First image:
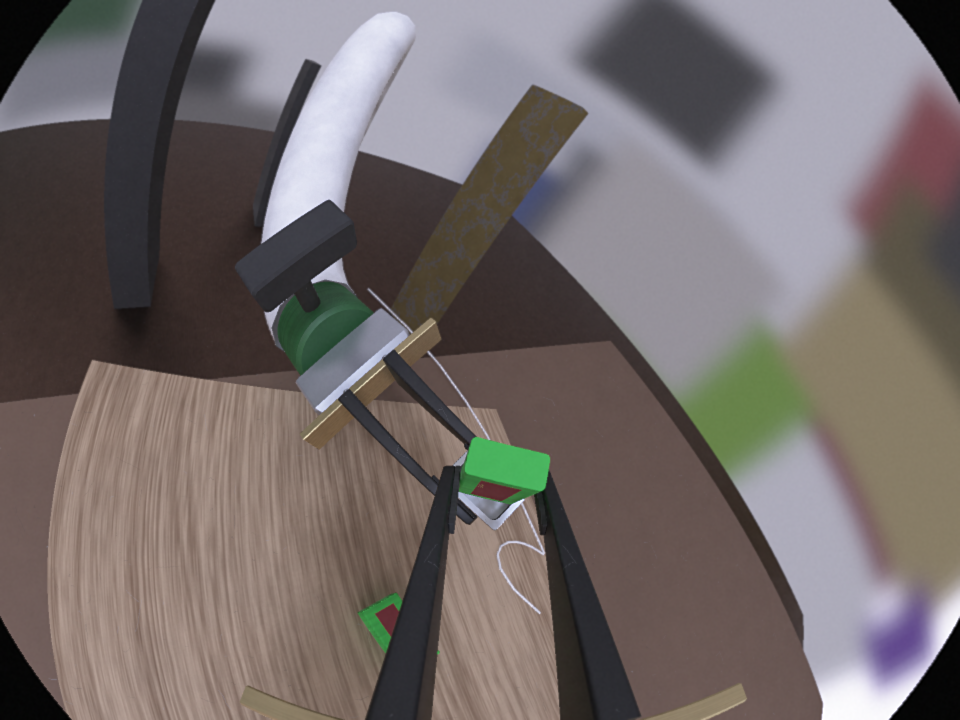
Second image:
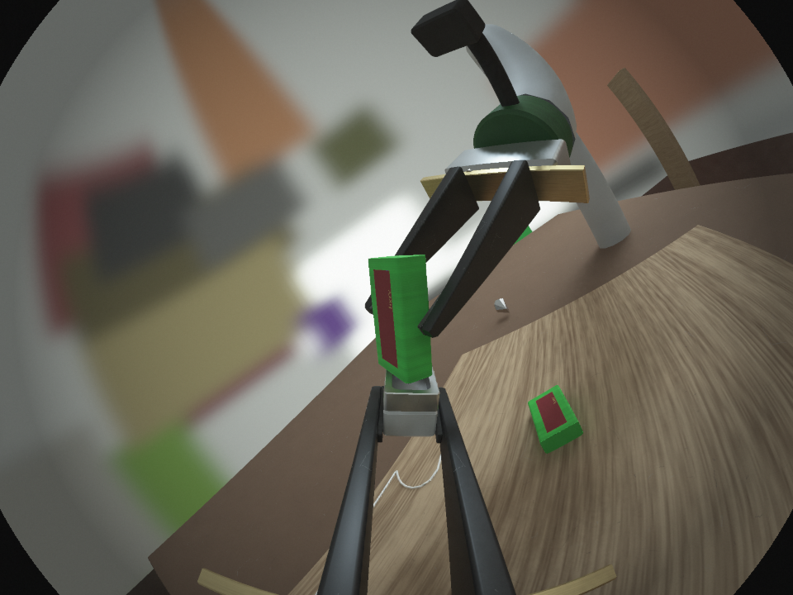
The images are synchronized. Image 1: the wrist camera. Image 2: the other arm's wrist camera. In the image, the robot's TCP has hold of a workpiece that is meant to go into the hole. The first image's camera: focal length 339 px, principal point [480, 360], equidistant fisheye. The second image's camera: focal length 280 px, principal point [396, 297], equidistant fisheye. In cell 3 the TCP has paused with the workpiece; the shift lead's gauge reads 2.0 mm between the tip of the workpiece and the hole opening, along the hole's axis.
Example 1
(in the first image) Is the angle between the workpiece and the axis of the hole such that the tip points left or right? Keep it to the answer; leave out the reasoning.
Left
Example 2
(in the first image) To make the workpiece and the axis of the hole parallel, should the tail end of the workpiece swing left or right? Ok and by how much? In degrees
4.2 degrees left
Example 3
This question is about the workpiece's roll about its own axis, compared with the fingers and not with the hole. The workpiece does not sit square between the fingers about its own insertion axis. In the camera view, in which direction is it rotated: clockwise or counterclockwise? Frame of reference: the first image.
Clockwise
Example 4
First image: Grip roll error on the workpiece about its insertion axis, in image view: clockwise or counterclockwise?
clockwise
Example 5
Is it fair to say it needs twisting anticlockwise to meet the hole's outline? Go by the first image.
No
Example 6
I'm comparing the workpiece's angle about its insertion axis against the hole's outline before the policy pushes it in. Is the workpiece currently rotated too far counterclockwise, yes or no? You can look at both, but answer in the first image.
Yes.
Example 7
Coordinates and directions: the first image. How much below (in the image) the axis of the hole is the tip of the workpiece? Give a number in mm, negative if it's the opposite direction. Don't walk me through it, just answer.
-2
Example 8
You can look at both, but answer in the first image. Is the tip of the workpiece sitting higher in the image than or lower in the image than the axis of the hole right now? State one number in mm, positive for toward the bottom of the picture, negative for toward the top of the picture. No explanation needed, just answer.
-2
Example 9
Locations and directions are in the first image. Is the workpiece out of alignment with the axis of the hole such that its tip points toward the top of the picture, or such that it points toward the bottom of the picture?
Down
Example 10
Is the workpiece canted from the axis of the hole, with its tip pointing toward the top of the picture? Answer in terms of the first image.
No
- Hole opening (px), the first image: [482, 489]
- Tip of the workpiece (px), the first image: [487, 485]
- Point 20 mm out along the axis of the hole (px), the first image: [484, 487]
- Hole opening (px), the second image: [410, 373]
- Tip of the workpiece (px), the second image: [403, 369]
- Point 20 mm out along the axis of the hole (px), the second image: [412, 333]
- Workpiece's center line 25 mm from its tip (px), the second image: [399, 317]
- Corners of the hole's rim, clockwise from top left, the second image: [393, 360], [425, 360], [431, 390], [391, 389]
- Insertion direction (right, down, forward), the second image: [-0.03, 0.98, 0.17]
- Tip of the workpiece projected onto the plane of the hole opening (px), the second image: [403, 372]
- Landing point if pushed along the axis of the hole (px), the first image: [487, 485]
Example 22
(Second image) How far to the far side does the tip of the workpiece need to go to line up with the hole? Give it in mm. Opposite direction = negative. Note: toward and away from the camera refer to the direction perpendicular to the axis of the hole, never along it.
0
